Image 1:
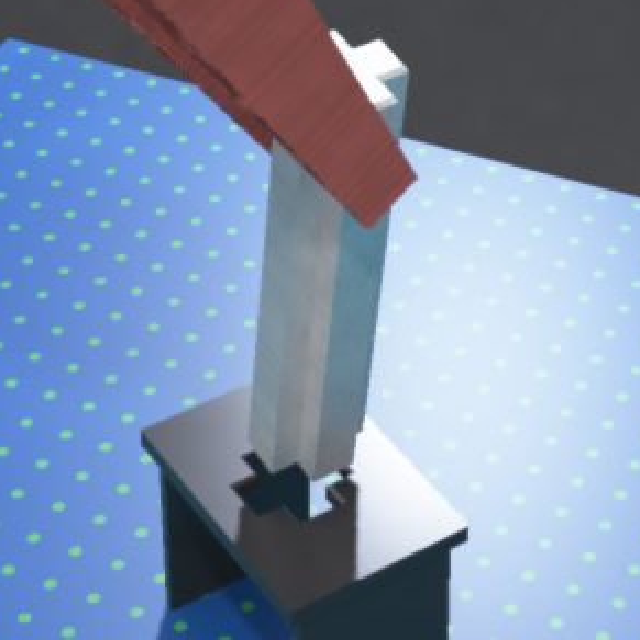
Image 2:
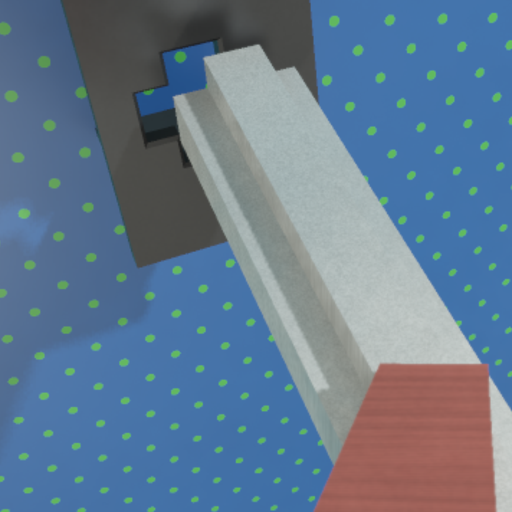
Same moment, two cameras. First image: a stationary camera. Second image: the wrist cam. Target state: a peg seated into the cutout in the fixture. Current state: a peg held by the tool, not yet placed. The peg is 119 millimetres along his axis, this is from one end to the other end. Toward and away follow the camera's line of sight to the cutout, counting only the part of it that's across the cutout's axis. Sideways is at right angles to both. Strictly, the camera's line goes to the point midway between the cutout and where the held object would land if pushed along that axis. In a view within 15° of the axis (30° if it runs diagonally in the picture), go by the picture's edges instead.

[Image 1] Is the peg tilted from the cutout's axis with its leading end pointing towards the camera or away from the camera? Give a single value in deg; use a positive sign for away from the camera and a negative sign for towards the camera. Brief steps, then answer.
If it were straight, the peg would be seen about 48° from end-on
It's seen about 40° from end-on
Its tail end leans 48 - 40 = 8° towards the camera, so its leading end points away from the camera
=> 8

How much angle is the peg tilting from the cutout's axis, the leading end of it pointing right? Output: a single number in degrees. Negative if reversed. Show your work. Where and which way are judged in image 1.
Leading end at (305, 439)
50 mm back along its center line: (320, 295)
If it were straight, that would be at (303, 273)
The difference has a component of 17.0 px right
At about 4.42 px/mm, that's 17.0 / 4.42 = 3.8 mm
Its tail end leans asin(3.8 / 50) = 4° that way, so its leading end points left
=> -4

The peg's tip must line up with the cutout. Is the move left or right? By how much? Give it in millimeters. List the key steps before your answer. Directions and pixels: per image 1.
Leading end at (305, 439), cutout at (292, 478)
Gap along the axis ≈ 7.2 mm
Pushed straight in, it lands at (305, 462)
Its miss has a component of 13.6 px right
Scale that way ≈ 4.21 px/mm
Offset = 13.6 / 4.21 = 3.2 mm
=> left, 3.2 mm

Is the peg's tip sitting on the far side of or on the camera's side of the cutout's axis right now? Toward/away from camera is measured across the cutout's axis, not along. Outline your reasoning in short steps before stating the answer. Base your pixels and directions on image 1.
Image 1: leading end at (305, 439), cutout at (292, 478)
Image 2: leading end at (235, 100), cutout at (201, 105)
Let g be the gap along the axis, d the offset away from image 1's camera, and s the offset to the right in image 1
s ≈ 3.2 mm
In image 1 it looks 9.0 mm out along the axis: 0.73 g + 0.68 d = 9.0
In image 2 it looks 2.7 mm out along the axis: 0.51 g - 0.55 d + 0.66 s = 2.7
Solving: g = 7.1 mm, d = 5.6 mm
=> far side

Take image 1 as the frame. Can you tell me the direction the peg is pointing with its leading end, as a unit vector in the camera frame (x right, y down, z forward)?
[-0.13, 0.80, 0.59]

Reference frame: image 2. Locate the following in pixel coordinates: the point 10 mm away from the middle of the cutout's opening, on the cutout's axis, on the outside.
(215, 127)

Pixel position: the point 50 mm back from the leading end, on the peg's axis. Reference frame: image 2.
(328, 270)

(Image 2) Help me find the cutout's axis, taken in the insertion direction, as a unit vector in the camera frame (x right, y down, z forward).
[-0.40, -0.62, 0.67]

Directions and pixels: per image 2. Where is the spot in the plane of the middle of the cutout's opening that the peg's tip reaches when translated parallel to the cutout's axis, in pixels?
(224, 85)
